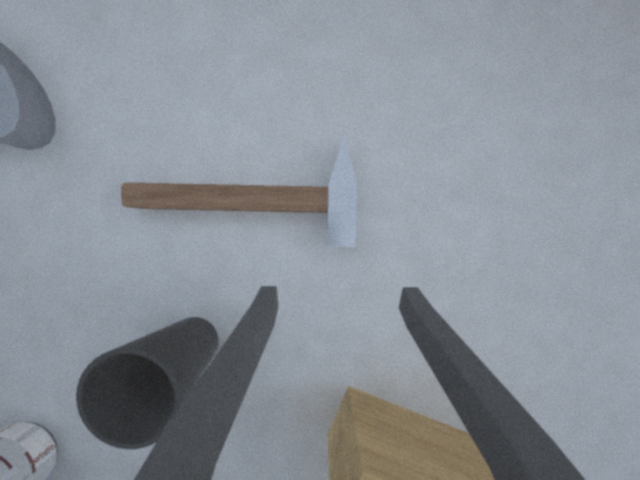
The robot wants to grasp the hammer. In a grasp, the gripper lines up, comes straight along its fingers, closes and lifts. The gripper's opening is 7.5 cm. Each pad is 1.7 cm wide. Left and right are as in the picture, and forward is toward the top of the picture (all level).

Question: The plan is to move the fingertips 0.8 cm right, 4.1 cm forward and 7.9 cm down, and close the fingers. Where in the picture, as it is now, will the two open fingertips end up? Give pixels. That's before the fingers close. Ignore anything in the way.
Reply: [300, 229] and [380, 230]

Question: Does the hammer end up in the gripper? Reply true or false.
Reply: true
